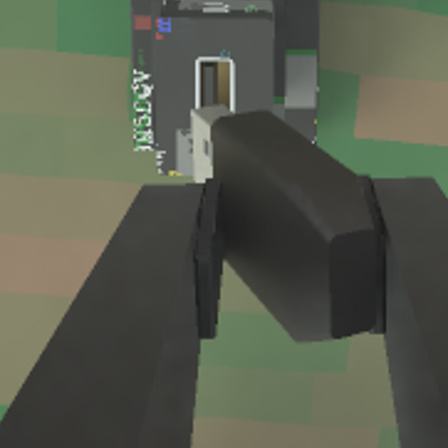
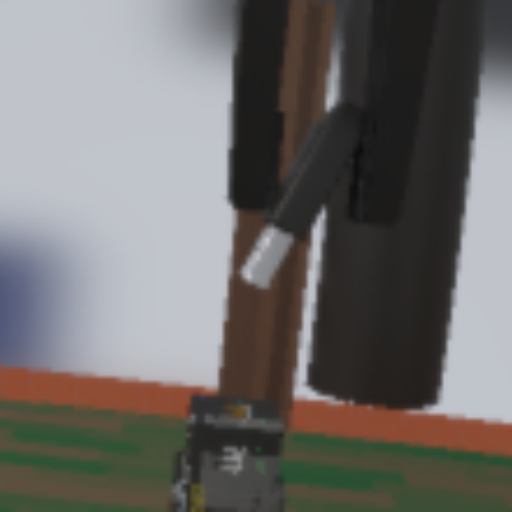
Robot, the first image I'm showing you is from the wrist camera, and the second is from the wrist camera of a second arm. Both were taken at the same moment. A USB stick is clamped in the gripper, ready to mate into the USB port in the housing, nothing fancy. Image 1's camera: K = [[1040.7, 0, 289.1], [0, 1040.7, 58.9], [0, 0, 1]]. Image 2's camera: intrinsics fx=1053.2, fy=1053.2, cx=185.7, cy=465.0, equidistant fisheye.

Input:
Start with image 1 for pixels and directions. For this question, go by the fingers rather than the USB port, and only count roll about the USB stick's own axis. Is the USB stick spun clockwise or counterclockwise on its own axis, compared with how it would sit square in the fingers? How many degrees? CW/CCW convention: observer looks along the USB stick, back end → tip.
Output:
0 deg
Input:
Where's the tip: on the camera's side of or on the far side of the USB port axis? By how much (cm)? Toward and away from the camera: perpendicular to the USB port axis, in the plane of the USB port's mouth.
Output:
Camera's side, 0.21 cm
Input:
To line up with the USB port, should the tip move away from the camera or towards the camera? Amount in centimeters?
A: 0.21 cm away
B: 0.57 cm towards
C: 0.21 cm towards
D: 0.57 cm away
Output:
A
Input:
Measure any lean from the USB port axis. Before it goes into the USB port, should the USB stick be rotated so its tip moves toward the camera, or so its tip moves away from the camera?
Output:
It should be rotated so its tip moves toward the camera.
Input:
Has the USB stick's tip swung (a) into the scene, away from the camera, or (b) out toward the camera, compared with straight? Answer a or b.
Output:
a
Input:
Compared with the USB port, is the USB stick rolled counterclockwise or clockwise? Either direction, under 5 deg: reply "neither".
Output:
neither
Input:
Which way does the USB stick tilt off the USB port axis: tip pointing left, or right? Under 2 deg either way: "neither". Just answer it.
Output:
Left
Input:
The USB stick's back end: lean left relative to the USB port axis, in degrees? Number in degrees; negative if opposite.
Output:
-23
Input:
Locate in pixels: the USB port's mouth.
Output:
[214, 98]
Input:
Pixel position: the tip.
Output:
[209, 150]
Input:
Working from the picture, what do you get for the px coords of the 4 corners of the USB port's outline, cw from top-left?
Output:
[198, 60], [230, 60], [230, 136], [199, 136]
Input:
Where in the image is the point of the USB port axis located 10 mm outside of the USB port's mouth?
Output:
[210, 121]
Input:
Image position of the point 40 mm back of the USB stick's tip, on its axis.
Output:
[352, 283]
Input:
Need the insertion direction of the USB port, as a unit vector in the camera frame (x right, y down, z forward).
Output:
[-0.01, -0.29, 0.96]
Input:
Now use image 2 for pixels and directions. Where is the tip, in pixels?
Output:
[251, 282]
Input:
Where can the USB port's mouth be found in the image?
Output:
[234, 411]
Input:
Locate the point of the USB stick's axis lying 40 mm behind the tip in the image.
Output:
[350, 108]
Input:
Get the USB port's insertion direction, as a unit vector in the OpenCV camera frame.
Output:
[-0.09, 0.96, 0.28]
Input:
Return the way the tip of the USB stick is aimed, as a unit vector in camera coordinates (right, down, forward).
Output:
[-0.48, 0.85, 0.22]
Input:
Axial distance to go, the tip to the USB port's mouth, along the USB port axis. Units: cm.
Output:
2.59 cm
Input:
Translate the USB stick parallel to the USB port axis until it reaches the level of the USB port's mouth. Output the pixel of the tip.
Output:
[238, 409]
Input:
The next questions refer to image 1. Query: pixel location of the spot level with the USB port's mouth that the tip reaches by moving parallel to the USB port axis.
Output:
[219, 86]
